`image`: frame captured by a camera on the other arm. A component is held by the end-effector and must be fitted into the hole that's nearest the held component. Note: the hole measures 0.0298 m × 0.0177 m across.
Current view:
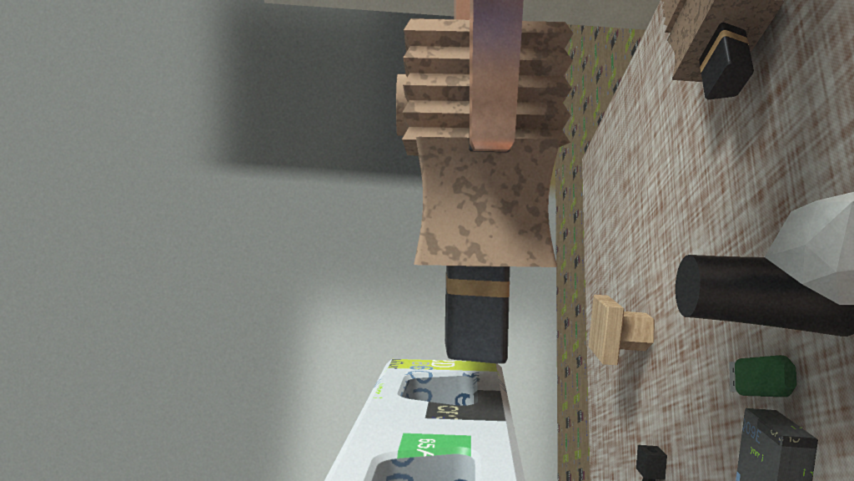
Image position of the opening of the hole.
[438, 386]
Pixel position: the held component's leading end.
[473, 351]
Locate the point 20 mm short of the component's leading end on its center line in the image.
[475, 273]
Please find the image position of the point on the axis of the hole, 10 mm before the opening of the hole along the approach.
[439, 347]
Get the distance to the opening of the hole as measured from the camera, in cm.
17.2 cm
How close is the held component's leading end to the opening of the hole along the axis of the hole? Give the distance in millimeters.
9.1 mm
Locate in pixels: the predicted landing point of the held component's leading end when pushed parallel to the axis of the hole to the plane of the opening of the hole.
[473, 386]
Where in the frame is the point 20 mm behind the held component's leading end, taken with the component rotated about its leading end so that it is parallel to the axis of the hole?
[475, 273]
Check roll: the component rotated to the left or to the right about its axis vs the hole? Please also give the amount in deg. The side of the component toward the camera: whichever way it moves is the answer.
4 degrees right
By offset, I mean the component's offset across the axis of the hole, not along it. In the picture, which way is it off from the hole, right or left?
right
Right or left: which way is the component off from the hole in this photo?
It's off to the right.
